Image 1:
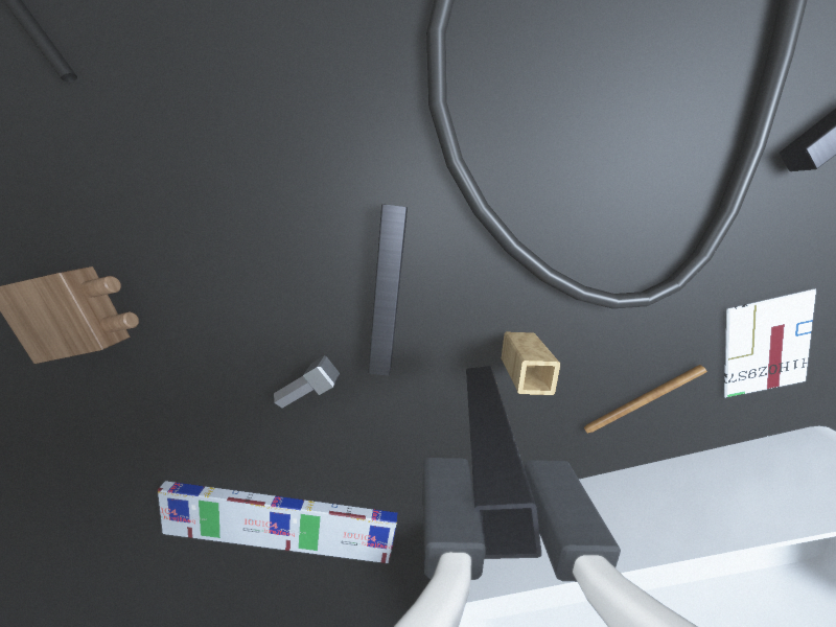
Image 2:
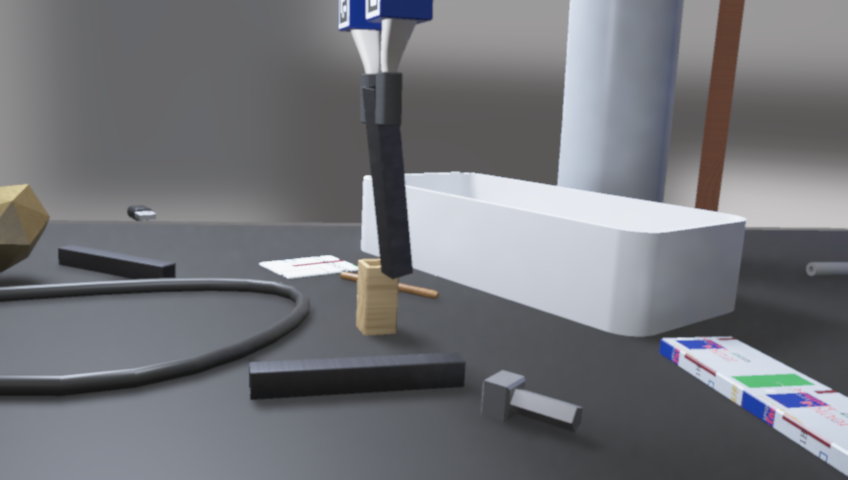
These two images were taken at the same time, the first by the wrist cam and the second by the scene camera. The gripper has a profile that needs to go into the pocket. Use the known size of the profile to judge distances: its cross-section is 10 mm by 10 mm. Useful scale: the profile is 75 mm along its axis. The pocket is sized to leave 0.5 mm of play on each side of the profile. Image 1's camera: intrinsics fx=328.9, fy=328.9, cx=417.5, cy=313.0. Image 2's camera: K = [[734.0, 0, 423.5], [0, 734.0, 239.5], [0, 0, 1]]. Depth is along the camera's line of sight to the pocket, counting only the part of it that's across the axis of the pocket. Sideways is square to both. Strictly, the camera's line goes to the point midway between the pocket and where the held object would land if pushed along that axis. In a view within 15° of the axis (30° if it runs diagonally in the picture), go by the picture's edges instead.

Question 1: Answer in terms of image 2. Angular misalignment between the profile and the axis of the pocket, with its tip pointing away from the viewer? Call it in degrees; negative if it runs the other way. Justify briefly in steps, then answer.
If it were straight, the profile would be seen about 76° from end-on
It's seen about 67° from end-on
Its rear end leans 76 - 67 = 9° toward the viewer, so its tip points away from the viewer
=> 9

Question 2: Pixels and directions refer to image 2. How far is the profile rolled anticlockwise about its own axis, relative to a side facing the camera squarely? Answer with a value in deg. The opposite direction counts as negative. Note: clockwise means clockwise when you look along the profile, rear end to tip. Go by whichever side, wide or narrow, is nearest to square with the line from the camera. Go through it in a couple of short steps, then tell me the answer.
Across its tip, its midline runs from x=386, y=275 to x=407, y=269
Square to the camera, that would run from x=384, y=273 to x=409, y=271
So it's rolled about 28° anticlockwise
=> 28

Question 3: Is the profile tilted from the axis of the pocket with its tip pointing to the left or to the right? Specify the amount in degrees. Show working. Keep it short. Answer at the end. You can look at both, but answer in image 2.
Tip at x=397, y=272
50 mm back along its center line: x=385, y=152
If it were straight, that would be at x=402, y=148
The difference has a component of 16.8 px to the left
At about 2.58 px/mm, that's 16.8 / 2.58 = 6.5 mm
Its rear end leans asin(6.5 / 50) = 7° that way, so its tip points to the right
=> 7° right

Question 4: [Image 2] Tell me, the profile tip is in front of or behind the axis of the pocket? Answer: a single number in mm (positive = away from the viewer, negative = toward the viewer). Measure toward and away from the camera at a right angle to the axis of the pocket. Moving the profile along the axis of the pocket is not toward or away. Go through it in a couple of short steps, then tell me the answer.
Image 2: tip at x=397, y=272, pocket at x=378, y=263
Image 1: tip at x=480, y=379, pocket at x=538, y=378
Let g be the gap along the axis, d the offset away from image 2's camera, and s the offset to the right in image 2
s ≈ 7.9 mm
In image 2 it looks -3.5 mm out along the axis: 0.97 g + 0.23 d = -3.5
In image 1 it looks -19.0 mm across the axis (right is positive): 0.57 d - 0.82 s = -19.0
Solving: g = 1.6 mm, d = -22.0 mm
=> -22.0

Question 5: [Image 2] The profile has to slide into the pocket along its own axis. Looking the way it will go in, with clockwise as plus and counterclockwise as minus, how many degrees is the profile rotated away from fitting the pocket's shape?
-11°

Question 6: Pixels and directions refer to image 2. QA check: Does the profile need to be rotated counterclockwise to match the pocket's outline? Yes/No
No

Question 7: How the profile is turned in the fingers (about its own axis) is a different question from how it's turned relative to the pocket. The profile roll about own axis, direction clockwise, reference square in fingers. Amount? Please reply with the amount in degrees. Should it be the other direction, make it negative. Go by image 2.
-11
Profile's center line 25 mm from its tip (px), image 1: x=485, y=406
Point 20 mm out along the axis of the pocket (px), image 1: x=558, y=408
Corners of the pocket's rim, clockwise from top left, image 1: x=526, y=365, x=555, y=366, x=550, y=390, x=522, y=389
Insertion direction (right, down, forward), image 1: [0.02, -0.32, 0.95]
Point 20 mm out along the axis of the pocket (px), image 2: x=380, y=217
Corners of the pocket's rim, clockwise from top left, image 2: x=363, y=260, x=387, y=259, x=394, y=265, x=370, y=266
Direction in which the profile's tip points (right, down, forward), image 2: [0.08, 0.93, 0.35]
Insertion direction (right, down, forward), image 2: [-0.05, 0.98, 0.19]
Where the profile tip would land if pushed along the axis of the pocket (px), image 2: x=397, y=276
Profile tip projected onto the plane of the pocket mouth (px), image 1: x=479, y=377

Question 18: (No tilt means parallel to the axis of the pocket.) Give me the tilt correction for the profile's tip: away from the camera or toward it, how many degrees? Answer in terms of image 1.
Toward the camera, 12°

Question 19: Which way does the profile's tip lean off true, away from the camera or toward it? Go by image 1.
Away

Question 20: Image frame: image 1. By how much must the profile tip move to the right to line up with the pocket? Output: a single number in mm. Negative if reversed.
20.6

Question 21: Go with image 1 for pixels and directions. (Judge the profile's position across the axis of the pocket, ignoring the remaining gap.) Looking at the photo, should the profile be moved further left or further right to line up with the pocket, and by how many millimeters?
Further right, 20.6 mm
